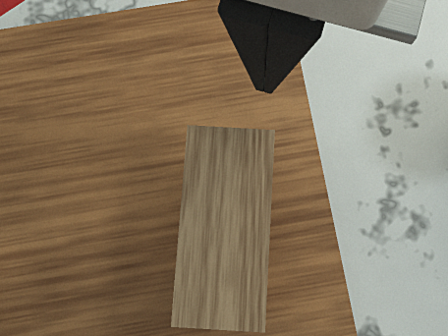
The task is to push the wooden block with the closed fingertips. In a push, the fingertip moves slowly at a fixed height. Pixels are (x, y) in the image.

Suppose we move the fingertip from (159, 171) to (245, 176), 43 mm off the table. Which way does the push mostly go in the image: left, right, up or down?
right

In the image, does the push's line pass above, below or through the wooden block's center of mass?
Above it

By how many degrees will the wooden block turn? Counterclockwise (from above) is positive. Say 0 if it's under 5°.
-36
